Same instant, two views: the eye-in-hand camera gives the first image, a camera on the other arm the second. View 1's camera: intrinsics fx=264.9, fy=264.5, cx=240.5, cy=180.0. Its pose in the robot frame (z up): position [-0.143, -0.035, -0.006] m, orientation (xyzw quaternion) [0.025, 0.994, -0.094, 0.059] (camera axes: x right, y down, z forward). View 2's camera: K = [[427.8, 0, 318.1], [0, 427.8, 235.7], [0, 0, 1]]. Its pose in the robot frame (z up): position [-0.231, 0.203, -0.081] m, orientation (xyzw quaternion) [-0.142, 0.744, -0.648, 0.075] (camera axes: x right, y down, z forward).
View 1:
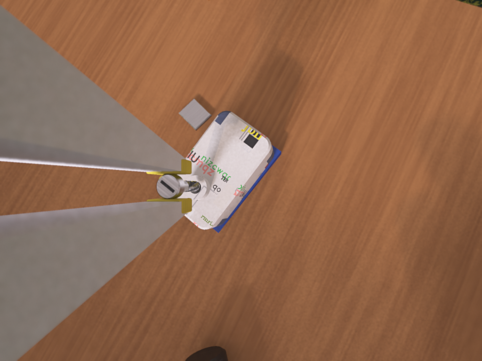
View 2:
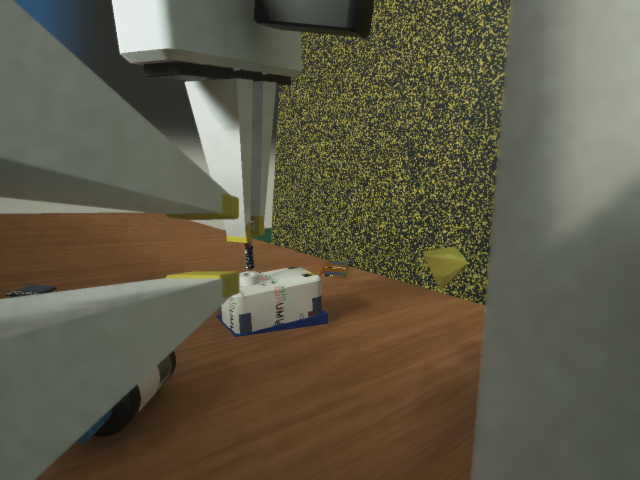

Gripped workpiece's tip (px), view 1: [194, 186]
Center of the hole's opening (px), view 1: [195, 187]
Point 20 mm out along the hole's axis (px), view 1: [180, 184]
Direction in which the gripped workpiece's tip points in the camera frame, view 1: [0.17, 0.02, 0.99]
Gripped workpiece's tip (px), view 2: [250, 268]
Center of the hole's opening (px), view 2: [248, 274]
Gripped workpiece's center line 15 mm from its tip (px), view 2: [248, 248]
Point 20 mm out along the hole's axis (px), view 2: [247, 246]
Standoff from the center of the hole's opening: 3.9 mm
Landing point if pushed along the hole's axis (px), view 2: [250, 274]
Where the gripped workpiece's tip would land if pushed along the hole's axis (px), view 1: [197, 186]
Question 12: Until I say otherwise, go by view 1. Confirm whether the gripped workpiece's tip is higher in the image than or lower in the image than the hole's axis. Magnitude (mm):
Higher, 0.7 mm
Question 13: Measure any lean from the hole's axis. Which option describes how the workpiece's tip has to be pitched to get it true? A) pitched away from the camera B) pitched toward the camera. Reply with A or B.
B
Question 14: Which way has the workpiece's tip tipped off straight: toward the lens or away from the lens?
Away from the lens, by 2°.
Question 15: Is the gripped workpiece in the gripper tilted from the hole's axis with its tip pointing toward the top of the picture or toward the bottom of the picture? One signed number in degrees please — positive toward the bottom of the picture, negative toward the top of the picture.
-4
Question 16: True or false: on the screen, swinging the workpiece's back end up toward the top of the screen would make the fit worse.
False
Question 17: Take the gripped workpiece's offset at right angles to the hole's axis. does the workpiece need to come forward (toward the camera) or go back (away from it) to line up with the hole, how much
back, 1.2 mm
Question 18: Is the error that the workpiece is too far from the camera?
No
